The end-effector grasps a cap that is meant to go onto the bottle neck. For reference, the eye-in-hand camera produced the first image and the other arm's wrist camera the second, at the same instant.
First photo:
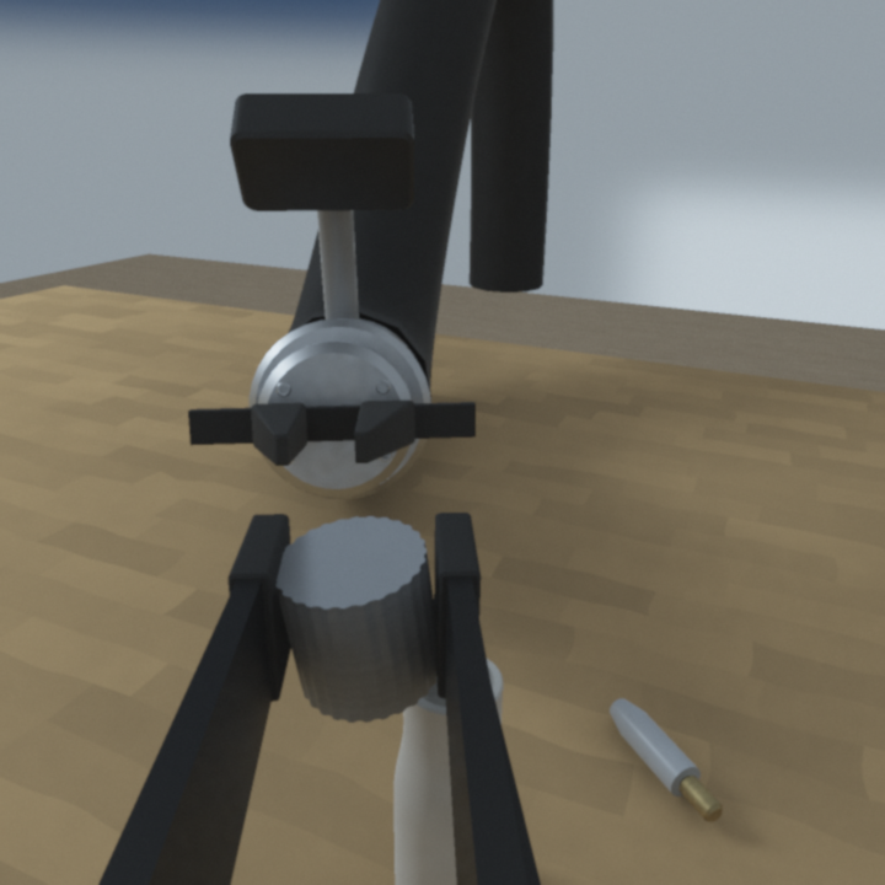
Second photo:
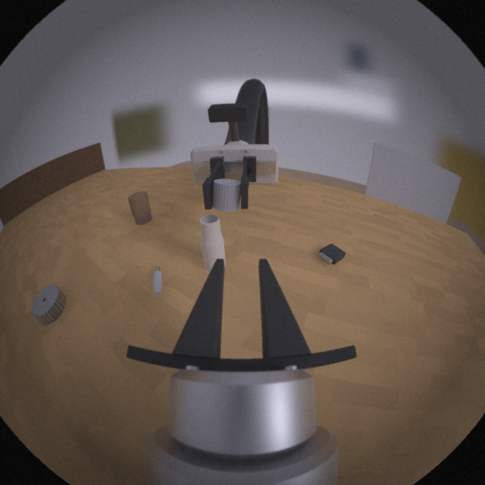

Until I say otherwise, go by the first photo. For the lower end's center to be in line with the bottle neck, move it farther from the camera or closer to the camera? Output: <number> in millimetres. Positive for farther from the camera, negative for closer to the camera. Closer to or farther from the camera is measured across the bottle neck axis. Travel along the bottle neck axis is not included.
+7.9
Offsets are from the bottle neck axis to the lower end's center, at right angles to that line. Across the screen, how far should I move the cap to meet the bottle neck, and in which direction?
15.3 mm to the right
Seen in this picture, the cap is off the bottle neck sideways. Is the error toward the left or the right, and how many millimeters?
Toward the left, 15.3 mm
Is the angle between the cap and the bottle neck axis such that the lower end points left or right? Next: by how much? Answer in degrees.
Right, 7°
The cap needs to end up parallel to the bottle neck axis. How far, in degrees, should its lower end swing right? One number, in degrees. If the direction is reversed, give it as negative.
-7
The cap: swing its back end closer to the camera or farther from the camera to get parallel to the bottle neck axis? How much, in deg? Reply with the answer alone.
Farther, 4°
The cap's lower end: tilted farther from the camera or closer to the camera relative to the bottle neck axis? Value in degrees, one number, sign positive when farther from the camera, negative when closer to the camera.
+4
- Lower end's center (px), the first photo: (371, 667)
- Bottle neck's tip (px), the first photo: (453, 679)
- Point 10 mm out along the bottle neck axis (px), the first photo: (454, 636)
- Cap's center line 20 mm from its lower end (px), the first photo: (354, 577)
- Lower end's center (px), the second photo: (225, 206)
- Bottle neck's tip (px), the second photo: (209, 219)
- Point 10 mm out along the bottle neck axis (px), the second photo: (208, 209)
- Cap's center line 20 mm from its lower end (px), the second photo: (227, 186)
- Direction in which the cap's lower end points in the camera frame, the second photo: [-0.11, 0.86, 0.51]
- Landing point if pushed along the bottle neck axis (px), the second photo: (226, 215)
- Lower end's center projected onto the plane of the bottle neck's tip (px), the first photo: (372, 708)
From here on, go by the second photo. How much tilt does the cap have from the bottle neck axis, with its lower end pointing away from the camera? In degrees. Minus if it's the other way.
-3
